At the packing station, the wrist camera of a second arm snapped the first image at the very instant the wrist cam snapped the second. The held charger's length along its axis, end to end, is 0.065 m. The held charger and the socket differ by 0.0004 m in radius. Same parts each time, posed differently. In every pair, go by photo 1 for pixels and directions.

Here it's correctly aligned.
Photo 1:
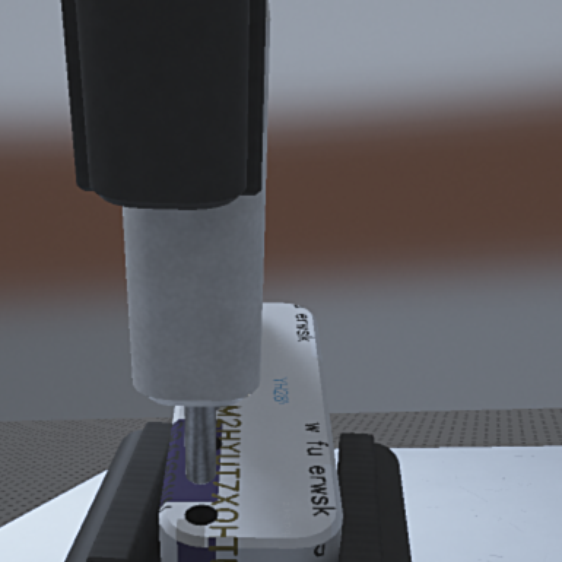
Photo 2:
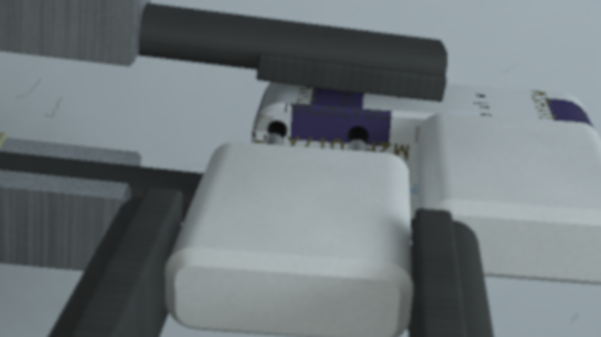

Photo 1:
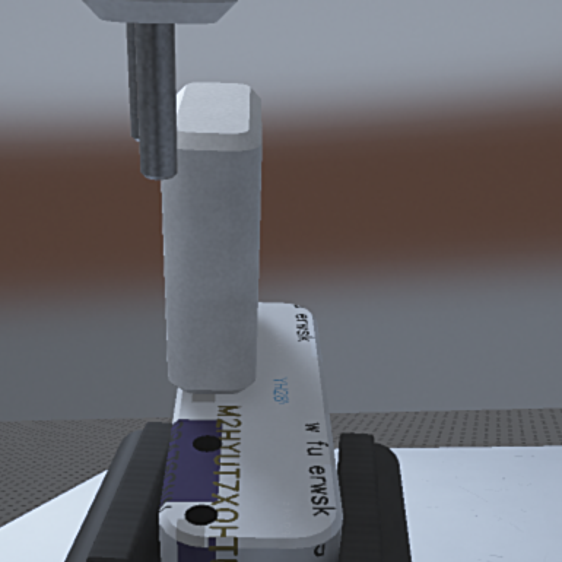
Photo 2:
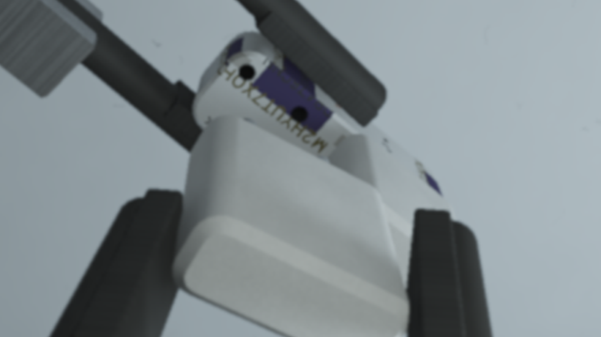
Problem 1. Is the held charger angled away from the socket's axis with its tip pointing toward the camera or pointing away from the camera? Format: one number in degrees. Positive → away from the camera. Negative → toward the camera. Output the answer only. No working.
-2

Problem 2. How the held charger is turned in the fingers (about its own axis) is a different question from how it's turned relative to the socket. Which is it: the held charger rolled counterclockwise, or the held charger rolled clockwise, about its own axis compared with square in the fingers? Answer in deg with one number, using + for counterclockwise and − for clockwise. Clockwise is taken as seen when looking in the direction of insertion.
-28

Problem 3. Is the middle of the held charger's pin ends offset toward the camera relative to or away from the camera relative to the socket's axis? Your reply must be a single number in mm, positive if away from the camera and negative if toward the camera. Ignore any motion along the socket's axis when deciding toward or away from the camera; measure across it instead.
0

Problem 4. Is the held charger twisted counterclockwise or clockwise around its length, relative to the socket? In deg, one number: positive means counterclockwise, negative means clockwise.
10
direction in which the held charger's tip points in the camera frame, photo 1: [-0.04, 0.88, 0.48]

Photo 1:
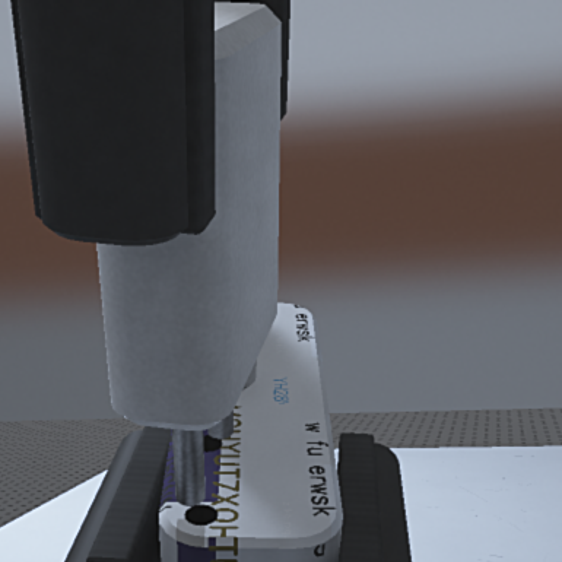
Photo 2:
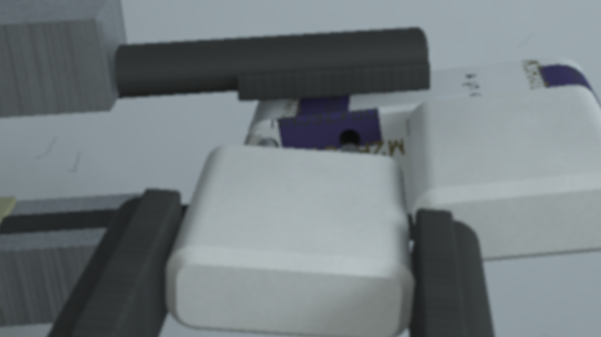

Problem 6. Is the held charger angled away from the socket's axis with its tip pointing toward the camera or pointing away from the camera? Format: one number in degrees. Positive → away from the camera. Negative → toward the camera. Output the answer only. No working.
-2

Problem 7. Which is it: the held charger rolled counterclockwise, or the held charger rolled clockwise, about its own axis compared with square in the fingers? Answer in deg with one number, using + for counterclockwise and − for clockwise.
-1

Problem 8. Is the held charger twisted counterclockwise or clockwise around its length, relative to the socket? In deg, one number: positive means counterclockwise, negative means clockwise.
-12
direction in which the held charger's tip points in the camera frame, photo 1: [-0.02, 0.87, 0.48]

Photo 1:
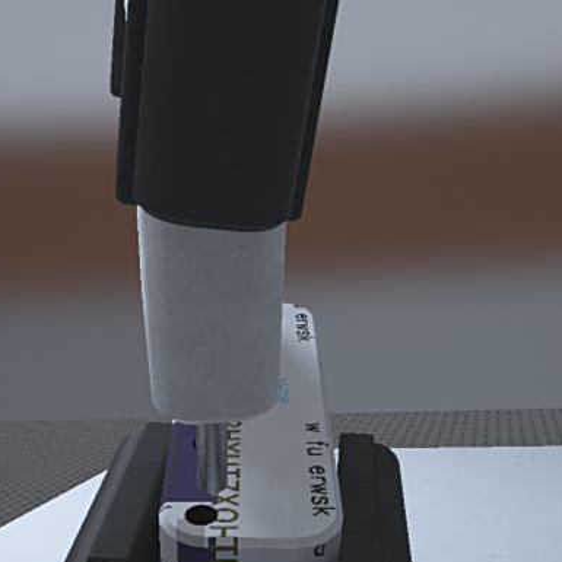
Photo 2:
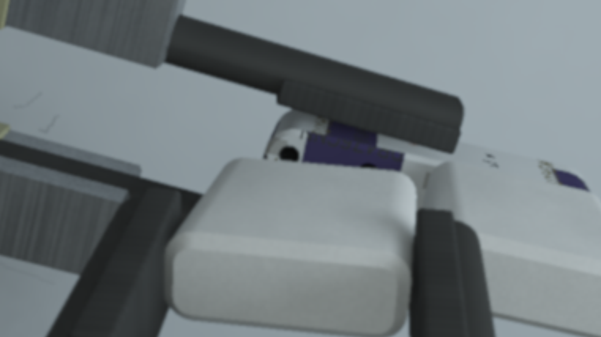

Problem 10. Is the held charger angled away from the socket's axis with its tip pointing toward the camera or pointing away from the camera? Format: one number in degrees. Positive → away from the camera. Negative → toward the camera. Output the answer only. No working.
2

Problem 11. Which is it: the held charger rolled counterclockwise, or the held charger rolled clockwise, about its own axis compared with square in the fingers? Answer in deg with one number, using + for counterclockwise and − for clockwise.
0

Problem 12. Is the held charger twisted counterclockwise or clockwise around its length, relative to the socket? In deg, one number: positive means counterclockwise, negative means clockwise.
9
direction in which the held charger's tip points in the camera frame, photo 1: [-0.04, 0.84, 0.55]

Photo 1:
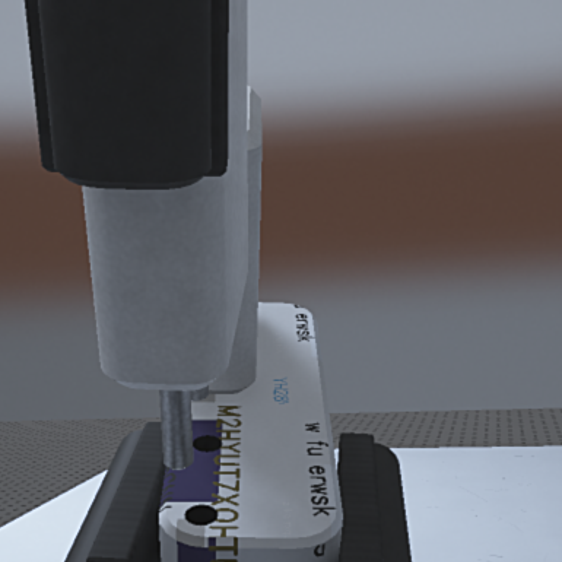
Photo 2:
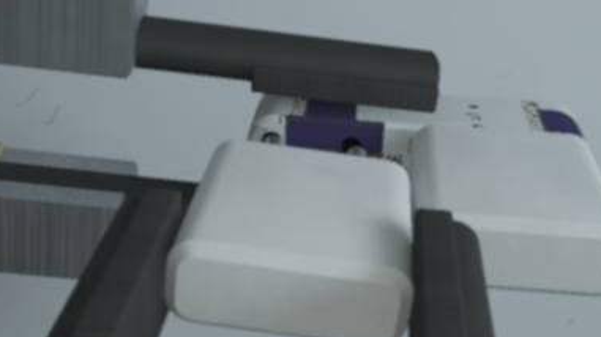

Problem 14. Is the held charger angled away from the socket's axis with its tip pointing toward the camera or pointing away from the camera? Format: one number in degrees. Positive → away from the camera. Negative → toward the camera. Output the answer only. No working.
0

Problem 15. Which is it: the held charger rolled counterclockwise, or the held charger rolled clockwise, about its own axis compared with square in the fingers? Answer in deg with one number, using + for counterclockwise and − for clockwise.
-4

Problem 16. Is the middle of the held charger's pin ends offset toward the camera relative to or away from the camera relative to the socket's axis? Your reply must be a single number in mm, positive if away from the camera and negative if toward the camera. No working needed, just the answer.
2

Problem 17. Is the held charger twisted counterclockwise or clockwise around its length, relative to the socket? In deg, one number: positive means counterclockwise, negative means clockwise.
-4
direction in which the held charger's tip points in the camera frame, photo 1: [-0.02, 0.86, 0.51]

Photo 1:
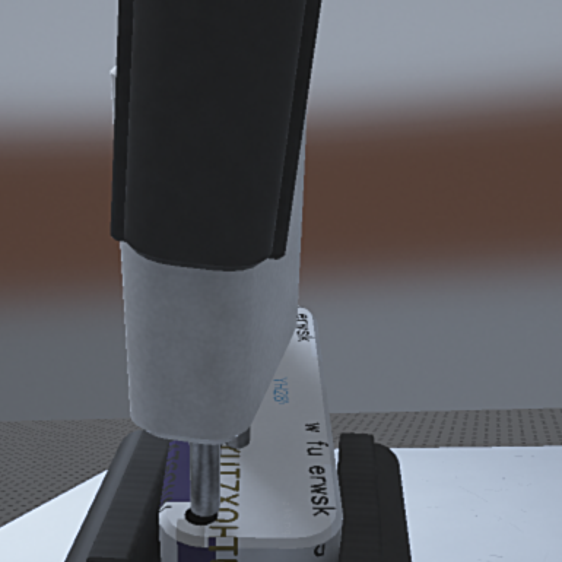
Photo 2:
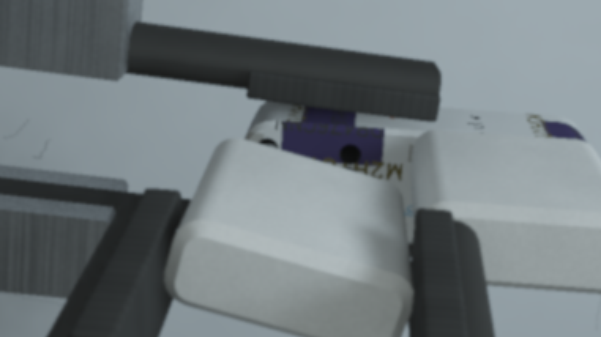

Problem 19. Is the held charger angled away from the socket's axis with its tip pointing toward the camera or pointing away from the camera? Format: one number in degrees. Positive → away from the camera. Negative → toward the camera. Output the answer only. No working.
-1

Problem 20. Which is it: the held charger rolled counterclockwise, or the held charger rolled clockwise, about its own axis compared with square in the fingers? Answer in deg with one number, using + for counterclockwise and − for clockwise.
-13

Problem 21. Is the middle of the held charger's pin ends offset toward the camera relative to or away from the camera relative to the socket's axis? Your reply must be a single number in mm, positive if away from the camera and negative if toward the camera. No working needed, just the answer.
0

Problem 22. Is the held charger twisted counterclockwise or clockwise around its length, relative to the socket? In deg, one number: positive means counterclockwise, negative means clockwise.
-13
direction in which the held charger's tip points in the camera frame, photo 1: [-0.04, 0.87, 0.49]
